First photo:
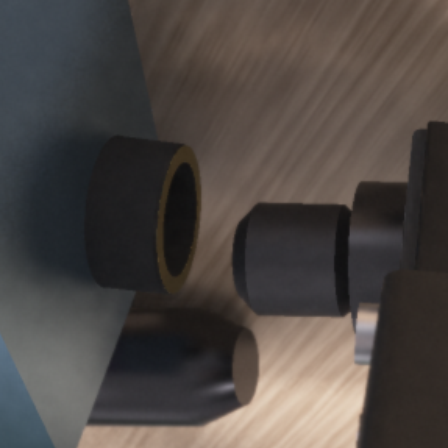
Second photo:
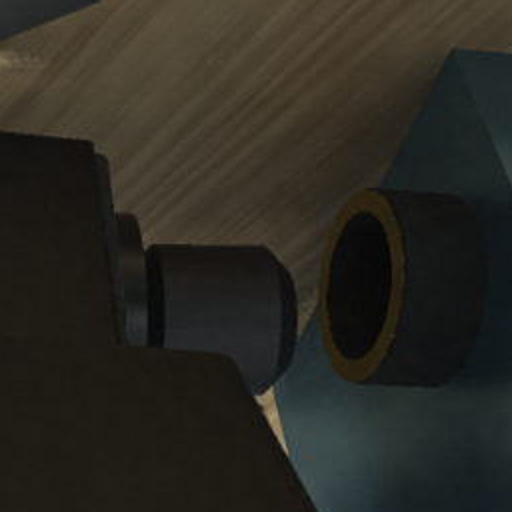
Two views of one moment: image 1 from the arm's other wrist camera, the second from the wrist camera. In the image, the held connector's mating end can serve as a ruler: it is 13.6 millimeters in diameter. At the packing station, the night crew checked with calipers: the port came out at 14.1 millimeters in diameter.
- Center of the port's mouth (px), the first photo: [180, 219]
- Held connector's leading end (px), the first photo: [243, 258]
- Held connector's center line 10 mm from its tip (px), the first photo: [328, 260]
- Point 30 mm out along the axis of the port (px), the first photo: [428, 248]
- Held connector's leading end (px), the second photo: [282, 320]
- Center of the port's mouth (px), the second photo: [357, 286]
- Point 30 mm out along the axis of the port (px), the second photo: [44, 266]
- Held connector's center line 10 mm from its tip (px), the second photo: [172, 320]
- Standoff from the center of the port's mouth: 8.5 mm
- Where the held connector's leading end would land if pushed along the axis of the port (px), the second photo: [371, 325]
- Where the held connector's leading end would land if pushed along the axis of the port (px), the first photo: [169, 250]
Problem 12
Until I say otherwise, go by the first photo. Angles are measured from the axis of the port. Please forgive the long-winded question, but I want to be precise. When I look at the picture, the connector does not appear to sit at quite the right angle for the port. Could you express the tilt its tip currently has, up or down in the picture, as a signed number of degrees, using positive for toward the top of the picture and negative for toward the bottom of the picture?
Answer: -5°
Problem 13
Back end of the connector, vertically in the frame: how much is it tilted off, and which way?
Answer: 5°, up
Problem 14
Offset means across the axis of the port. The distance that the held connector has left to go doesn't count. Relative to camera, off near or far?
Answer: Near
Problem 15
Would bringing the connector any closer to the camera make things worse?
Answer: Yes
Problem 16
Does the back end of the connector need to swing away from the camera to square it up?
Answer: Yes
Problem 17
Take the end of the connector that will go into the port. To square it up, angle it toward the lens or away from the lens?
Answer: Toward the lens
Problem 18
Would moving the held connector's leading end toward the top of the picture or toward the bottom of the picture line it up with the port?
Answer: Up
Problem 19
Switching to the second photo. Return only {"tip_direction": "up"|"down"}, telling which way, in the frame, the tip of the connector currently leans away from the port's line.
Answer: {"tip_direction": "up"}
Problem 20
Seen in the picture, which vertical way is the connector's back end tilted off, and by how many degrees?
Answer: Down, 3°
